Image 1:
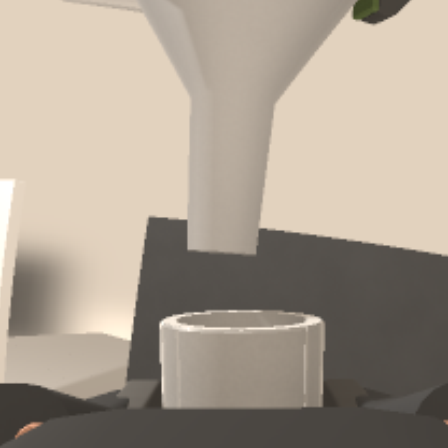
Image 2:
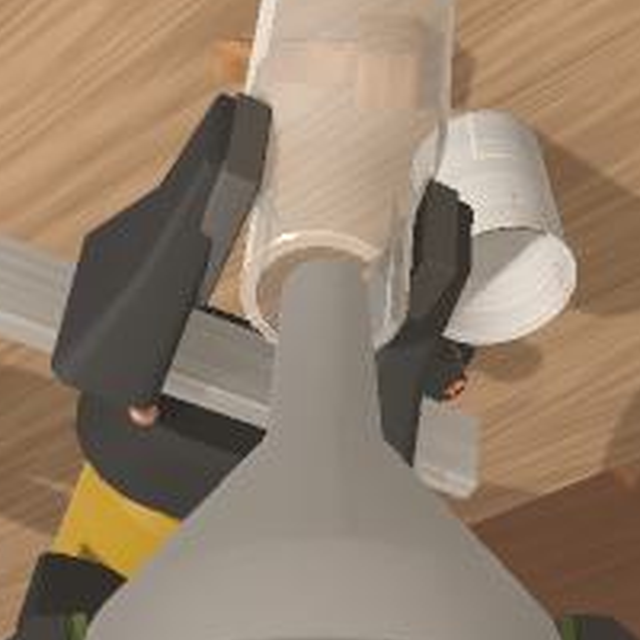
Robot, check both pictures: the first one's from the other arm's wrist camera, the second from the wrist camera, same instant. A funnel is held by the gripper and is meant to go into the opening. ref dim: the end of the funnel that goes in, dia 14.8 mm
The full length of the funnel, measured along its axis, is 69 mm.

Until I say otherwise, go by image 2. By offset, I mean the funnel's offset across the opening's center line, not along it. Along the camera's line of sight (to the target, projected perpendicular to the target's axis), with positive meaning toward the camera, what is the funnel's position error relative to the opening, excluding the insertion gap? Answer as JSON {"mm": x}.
{"mm": 11.4}
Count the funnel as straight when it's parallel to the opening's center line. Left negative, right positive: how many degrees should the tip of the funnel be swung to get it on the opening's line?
4.8°
